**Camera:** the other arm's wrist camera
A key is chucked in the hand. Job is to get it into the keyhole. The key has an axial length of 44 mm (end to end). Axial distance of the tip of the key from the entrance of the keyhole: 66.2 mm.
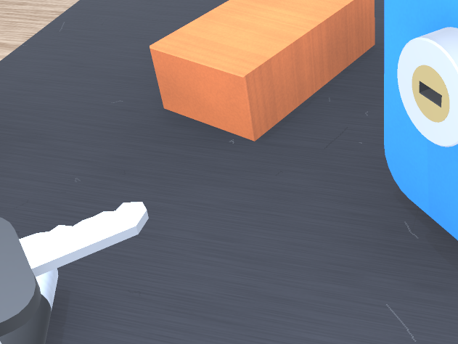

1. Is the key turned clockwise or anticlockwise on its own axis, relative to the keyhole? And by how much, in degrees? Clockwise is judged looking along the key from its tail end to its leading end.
Clockwise, 12°

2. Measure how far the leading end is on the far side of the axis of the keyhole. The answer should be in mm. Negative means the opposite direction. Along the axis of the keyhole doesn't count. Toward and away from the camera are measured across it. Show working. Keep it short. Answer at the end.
Leading end at [145, 209], keyhole at [430, 94]
Gap along the axis ≈ 66.2 mm
Pushed straight in, it lands at [432, 95]
Its miss has a component of 1.6 px nearer to the camera
Scale that way ≈ 2.57 px/mm
Offset = 1.6 / 2.57 = 0.6 mm
Final answer: -0.6

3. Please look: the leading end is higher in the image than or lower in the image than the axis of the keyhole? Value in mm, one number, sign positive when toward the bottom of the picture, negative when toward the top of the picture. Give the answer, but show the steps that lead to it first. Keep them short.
Leading end at [145, 209], keyhole at [430, 94]
Gap along the axis ≈ 66.2 mm
Pushed straight in, it lands at [432, 95]
Its miss has a component of 2.5 px toward the bottom of the picture
Scale that way ≈ 4.57 px/mm
Offset = 2.5 / 4.57 = 0.5 mm
Final answer: +0.5

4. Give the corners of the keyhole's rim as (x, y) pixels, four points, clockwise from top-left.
[419, 80], [442, 95], [441, 107], [419, 92]

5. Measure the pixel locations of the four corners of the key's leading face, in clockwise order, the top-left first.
[142, 201], [146, 209], [148, 218], [144, 210]

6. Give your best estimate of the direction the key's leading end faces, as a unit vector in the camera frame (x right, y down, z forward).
[0.84, -0.37, 0.39]
